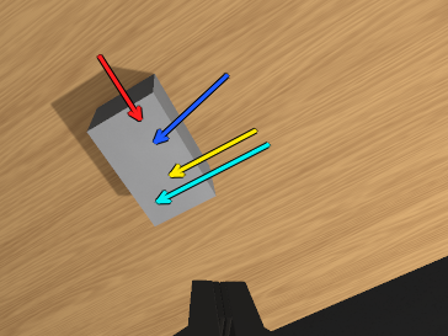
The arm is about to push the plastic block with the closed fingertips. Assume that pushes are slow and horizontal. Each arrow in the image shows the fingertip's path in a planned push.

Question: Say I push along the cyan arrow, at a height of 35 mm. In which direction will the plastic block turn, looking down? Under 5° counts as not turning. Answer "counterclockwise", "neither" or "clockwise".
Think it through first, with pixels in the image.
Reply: The push goes from (267, 145) to (158, 201).
In the image, it goes mostly left.
The center of mass is at (154, 150). Projected to the push's height, it's at (154, 158).
The push's line passes below the center of mass.
Pushing left, below the center of mass, turns it clockwise.
Answer: clockwise
